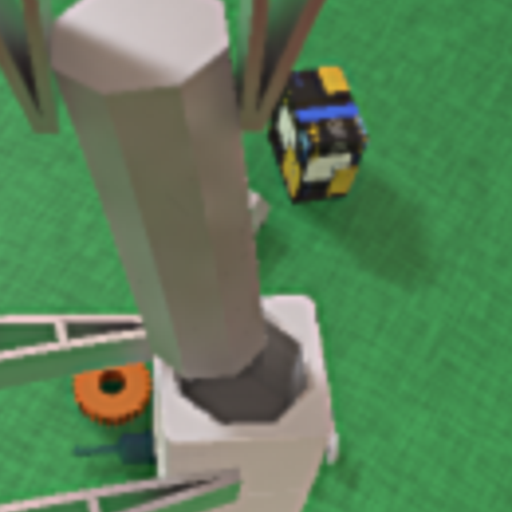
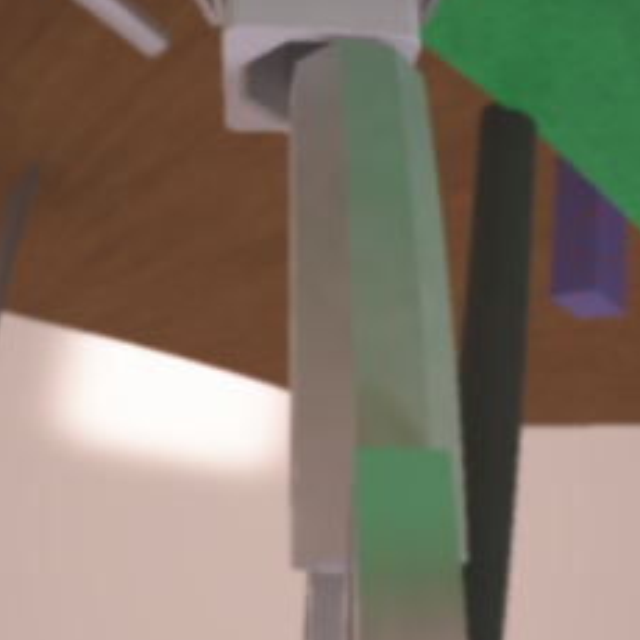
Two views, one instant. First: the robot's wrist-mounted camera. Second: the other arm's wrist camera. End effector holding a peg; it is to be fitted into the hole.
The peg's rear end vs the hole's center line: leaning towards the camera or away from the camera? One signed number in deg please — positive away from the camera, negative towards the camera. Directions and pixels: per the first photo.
-2
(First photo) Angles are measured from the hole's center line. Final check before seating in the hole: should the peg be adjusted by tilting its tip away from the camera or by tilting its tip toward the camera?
It should be adjusted by tilting its tip 2° toward the camera.
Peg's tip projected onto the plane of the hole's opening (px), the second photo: (354, 69)
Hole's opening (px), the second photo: (314, 87)
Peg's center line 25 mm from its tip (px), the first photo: (192, 258)
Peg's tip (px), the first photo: (207, 329)
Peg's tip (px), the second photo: (355, 86)
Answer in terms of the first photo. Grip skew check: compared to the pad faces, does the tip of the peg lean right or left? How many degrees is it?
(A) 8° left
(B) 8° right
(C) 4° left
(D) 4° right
B
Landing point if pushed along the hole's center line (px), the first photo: (206, 339)
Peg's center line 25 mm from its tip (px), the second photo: (362, 201)
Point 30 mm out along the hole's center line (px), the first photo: (255, 280)
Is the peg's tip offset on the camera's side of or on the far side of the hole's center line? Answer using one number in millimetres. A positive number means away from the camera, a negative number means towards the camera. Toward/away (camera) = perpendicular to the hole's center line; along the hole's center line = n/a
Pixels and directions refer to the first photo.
+4.8
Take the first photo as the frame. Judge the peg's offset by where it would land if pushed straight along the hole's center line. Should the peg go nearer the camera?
Yes
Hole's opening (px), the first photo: (242, 365)
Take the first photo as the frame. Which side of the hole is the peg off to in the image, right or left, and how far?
Left, 7.2 mm
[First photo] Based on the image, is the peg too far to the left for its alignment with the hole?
Yes
